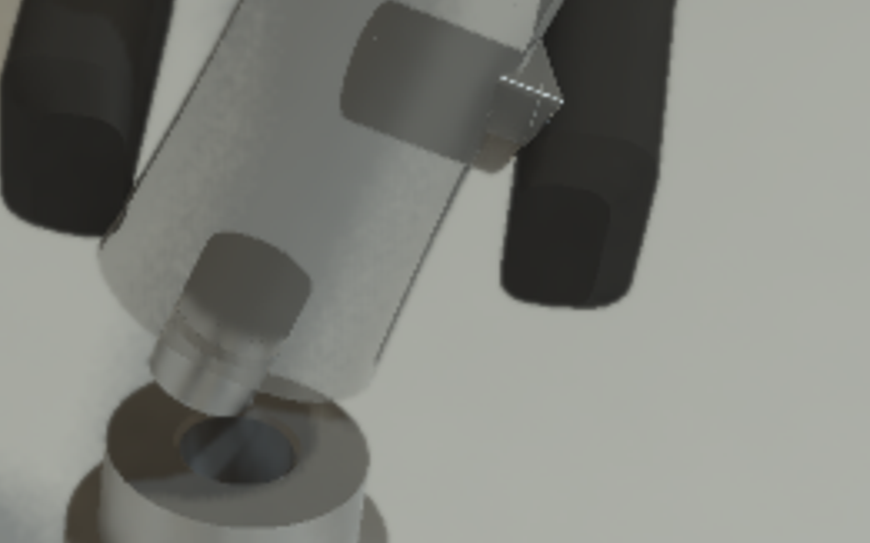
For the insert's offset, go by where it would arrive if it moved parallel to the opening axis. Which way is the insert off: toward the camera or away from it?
Toward the camera, 1.2 mm.
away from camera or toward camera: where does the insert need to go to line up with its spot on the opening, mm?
away from camera, 1.2 mm
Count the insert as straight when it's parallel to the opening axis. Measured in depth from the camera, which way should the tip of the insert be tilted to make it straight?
Away from the camera
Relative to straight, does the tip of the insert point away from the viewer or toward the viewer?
toward
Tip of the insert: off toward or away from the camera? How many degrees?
Toward, 7°
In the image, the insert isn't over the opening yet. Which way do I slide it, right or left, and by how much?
Right, 2.7 mm
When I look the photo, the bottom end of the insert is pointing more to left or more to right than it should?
left
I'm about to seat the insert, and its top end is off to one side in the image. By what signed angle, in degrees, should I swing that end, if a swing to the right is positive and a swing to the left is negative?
-19°
